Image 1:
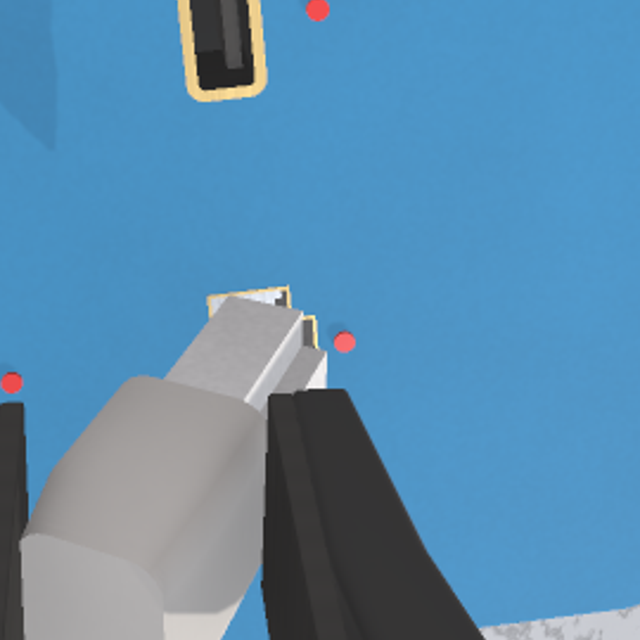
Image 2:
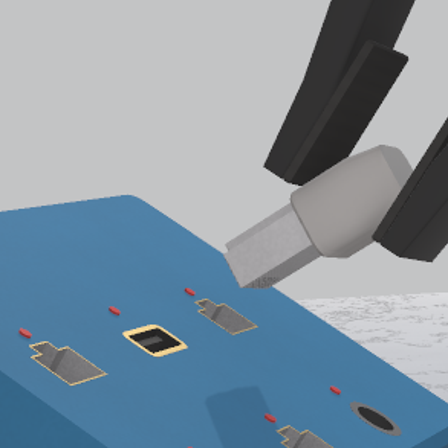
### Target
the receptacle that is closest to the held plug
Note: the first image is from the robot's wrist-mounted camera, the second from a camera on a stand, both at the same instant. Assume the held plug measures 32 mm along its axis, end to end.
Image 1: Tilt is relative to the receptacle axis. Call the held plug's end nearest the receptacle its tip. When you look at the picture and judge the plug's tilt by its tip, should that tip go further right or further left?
The tip should go further left.

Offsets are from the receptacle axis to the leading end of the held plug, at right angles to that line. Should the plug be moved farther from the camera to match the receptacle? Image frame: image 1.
Yes

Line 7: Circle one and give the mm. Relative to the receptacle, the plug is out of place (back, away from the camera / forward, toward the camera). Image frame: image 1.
Forward, toward the camera, 4.7 mm

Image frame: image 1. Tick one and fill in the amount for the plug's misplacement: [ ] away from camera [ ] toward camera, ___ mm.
Toward camera, 4.7 mm

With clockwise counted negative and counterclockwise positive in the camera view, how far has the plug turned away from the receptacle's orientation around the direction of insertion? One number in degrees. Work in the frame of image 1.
-6.2°

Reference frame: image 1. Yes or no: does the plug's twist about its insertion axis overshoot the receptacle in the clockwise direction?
Yes

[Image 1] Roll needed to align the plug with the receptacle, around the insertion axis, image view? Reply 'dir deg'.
ccw 6.2
